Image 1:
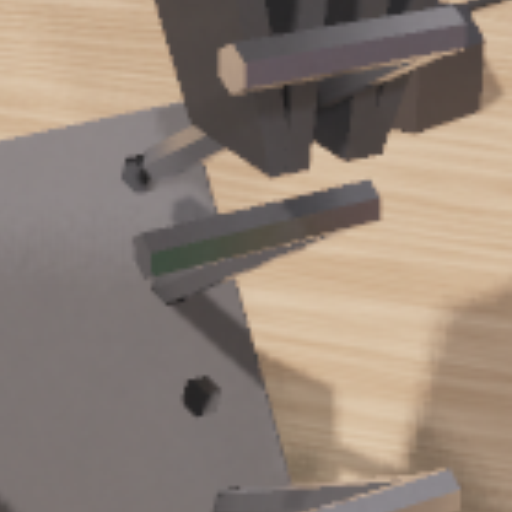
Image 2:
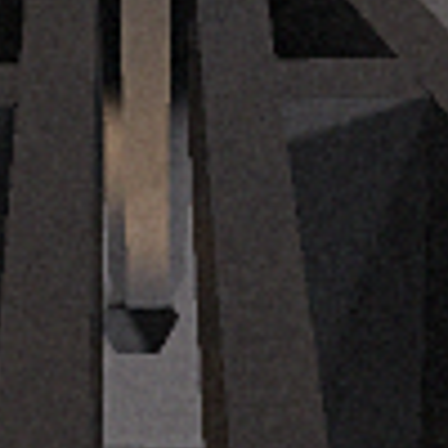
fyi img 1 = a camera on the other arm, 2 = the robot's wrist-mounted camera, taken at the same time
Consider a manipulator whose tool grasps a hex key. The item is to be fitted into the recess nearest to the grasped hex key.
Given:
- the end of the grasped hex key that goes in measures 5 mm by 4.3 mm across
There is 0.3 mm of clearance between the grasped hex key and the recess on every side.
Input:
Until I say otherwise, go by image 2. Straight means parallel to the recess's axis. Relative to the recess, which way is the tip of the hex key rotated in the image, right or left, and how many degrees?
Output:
Right, 7 degrees
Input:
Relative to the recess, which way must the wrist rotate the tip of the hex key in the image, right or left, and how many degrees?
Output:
Left, 7 degrees
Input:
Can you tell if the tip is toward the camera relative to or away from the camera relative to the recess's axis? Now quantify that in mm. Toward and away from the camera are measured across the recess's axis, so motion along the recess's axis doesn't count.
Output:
0 mm
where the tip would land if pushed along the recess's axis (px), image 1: (142, 174)
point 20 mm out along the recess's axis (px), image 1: (189, 142)
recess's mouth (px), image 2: (136, 316)
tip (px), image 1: (158, 163)
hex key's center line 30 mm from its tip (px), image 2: (145, 69)
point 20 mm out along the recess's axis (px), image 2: (173, 202)
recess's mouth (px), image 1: (141, 173)
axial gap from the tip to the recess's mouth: 7 mm
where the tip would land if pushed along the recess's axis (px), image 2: (135, 314)
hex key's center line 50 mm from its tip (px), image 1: (357, 68)
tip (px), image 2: (147, 276)
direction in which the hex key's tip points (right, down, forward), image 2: [0.02, 0.60, 0.80]
